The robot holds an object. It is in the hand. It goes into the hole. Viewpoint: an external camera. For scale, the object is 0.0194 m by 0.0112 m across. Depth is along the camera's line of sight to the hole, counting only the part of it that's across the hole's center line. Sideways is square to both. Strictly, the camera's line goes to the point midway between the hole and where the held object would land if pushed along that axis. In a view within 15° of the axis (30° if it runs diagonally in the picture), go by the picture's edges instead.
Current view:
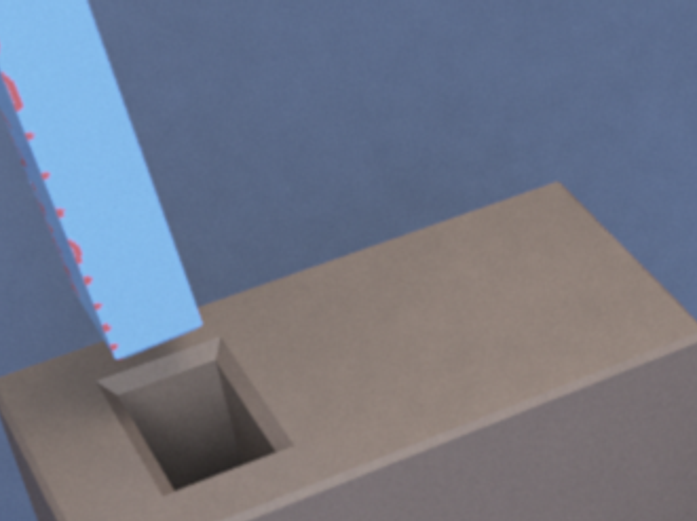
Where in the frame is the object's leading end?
(138, 311)
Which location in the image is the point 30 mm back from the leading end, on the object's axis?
(56, 98)
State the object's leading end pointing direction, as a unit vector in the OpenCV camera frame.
[0.13, 0.75, 0.65]
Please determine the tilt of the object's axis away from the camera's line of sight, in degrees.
59°
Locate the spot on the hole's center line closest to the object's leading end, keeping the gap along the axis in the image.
(180, 367)
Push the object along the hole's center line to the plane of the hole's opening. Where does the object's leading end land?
(151, 355)
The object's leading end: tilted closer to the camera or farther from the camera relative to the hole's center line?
Closer
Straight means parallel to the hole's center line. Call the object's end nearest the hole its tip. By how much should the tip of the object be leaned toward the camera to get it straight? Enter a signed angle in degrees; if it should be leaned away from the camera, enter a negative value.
-5°
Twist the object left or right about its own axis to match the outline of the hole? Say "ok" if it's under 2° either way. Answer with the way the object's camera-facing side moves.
ok
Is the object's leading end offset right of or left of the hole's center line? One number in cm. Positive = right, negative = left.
-0.31
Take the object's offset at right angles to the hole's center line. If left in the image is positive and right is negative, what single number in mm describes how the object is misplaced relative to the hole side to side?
+3.1 mm
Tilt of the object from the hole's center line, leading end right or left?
Right
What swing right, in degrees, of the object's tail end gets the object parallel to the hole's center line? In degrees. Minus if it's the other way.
4
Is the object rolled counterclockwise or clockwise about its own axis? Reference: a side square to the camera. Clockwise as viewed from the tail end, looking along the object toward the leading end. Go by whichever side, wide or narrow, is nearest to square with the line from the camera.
Counterclockwise
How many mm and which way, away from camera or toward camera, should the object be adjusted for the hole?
13.2 mm toward the camera.
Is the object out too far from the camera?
Yes
